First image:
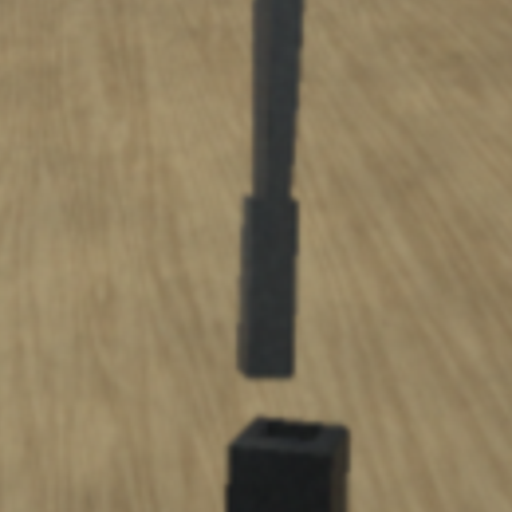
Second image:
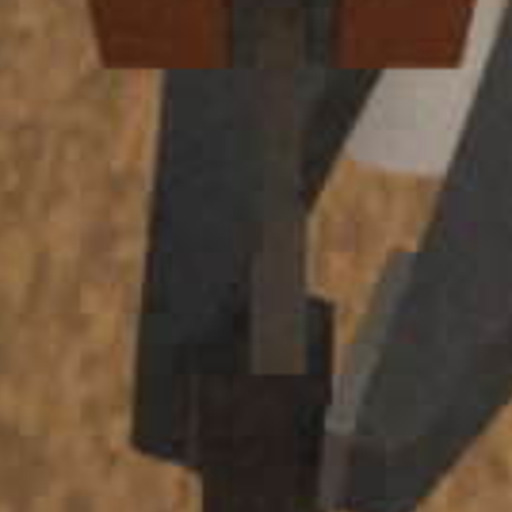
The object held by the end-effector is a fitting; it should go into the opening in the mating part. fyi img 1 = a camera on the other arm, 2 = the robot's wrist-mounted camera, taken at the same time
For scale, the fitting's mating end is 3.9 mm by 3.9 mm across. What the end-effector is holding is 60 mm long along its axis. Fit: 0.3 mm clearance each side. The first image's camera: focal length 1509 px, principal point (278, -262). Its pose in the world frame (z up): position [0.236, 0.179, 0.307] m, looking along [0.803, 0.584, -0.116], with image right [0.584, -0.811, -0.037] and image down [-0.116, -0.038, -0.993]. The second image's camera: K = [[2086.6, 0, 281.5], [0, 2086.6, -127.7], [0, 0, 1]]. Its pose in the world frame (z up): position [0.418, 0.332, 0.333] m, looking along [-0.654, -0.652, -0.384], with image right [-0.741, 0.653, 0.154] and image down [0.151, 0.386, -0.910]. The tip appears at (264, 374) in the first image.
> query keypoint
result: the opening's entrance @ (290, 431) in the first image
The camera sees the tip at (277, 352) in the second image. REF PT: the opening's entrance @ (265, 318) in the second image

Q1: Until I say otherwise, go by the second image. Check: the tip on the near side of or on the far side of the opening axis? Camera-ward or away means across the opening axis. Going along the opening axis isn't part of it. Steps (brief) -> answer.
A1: The second image: tip at (277, 352), opening at (265, 318)
The first image: tip at (264, 374), opening at (290, 431)
Let g be the gap along the axis, d the offset away from the second image's camera, and s the offset to the right in the second image
s ≈ 0.9 mm
In the second image it looks -2.4 mm out along the axis: 0.63 g + 0.78 d = -2.4
In the first image it looks 4.0 mm out along the axis: 0.97 g - 0.23 d - 0.06 s = 4.0
Solving: g = 2.9 mm, d = -5.4 mm
=> near side
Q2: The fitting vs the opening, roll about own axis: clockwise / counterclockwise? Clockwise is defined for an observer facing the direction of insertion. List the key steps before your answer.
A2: Across its tip, its midline runs from (250, 352) to (304, 352)
Matched to the opening, that would run from (253, 342) to (301, 362)
So it's rolled about 27° counterclockwise
=> counterclockwise
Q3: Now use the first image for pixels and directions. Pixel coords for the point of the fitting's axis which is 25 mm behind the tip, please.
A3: (276, 50)
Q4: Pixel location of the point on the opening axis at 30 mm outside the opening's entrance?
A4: (306, 24)
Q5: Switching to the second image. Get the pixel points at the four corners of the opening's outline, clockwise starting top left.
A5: (253, 287), (305, 308), (279, 351), (225, 329)
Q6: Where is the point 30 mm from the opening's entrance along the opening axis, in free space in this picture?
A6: (265, 24)
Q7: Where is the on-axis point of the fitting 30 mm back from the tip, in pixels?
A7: (280, 51)
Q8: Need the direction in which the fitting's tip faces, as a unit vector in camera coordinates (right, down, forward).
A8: [-0.01, 0.77, 0.63]
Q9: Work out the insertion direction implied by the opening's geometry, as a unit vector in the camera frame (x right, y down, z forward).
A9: [0.00, 0.78, 0.63]
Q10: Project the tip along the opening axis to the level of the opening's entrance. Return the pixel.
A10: (277, 377)
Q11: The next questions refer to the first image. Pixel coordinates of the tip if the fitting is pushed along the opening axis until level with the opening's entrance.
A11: (262, 413)
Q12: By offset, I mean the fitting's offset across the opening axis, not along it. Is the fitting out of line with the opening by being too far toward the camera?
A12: No
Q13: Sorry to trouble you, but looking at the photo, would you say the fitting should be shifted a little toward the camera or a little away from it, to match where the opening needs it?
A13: toward
